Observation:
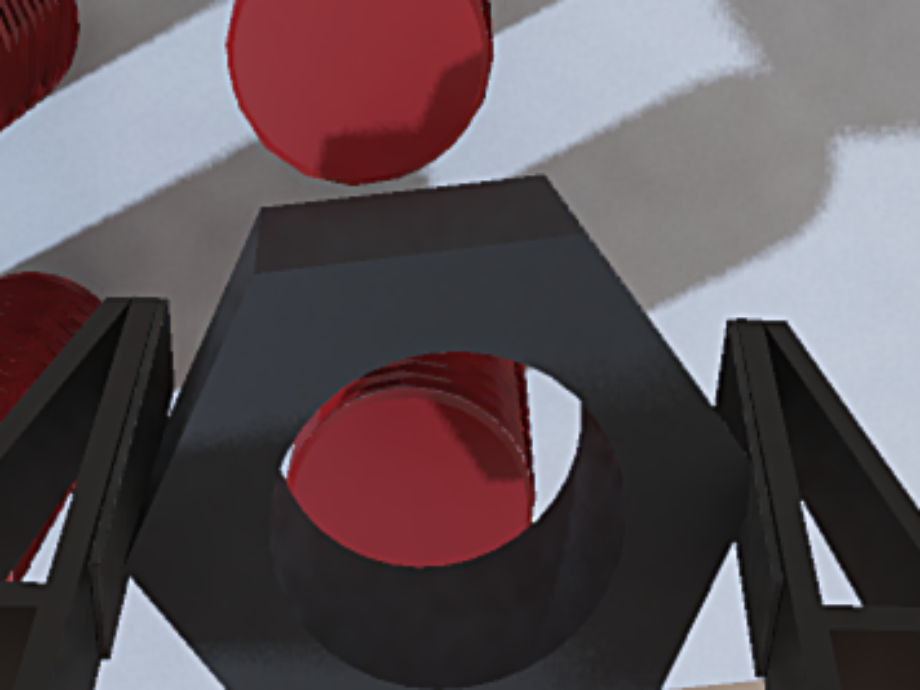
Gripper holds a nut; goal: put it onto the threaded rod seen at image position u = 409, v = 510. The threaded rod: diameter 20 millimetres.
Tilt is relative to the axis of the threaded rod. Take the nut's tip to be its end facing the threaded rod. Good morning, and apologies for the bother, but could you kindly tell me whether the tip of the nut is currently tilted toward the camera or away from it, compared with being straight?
Away

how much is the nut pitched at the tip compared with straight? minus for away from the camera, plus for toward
-1.6°

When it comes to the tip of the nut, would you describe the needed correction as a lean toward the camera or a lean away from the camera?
Toward

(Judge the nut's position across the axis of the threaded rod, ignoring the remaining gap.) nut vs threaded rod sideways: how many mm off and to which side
0.9 mm, right

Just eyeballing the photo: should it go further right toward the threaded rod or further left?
It should go further left.

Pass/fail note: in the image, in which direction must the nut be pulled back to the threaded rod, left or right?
Left

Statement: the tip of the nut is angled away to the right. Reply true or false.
false

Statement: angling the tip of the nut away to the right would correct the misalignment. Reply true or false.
true

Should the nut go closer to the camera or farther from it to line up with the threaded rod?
Farther

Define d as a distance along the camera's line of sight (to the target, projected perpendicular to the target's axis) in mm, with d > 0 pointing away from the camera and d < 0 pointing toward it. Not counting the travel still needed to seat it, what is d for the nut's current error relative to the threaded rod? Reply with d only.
-13.1

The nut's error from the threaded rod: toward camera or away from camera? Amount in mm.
Toward camera, 13.1 mm.
